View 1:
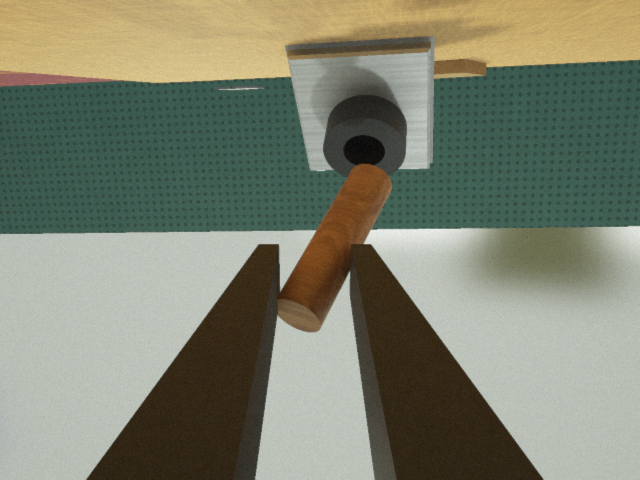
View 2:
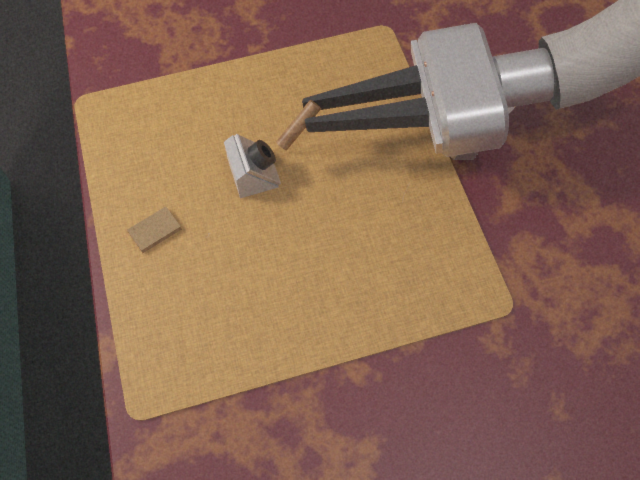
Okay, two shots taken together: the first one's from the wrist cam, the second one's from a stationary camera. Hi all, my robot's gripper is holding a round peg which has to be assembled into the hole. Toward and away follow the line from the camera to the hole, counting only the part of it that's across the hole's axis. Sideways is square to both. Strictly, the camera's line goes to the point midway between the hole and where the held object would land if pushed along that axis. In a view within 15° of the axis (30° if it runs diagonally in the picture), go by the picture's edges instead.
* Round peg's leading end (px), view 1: (371, 181)
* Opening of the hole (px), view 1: (364, 151)
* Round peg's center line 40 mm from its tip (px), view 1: (313, 285)
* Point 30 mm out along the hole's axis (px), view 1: (355, 222)
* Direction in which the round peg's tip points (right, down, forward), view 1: [0.42, -0.71, 0.56]
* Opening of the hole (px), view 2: (266, 151)
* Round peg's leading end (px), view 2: (281, 145)
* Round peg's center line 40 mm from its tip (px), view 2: (308, 112)
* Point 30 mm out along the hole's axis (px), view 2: (290, 133)
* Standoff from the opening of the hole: 16 mm
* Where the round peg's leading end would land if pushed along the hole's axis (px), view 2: (268, 155)
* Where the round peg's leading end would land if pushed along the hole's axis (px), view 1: (374, 145)
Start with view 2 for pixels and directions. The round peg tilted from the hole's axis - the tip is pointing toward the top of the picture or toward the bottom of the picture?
Down
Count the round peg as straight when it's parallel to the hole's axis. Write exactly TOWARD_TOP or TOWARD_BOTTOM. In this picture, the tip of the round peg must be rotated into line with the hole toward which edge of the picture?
TOWARD_TOP
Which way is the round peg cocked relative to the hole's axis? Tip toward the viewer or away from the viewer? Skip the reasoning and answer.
Toward
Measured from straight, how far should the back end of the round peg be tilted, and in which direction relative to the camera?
11°, toward the camera
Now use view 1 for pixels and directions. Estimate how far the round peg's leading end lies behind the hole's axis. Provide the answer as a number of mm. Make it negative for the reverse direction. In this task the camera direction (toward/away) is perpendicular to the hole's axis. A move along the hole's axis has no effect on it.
-3
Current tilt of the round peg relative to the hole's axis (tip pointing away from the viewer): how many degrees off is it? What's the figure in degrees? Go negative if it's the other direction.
-2
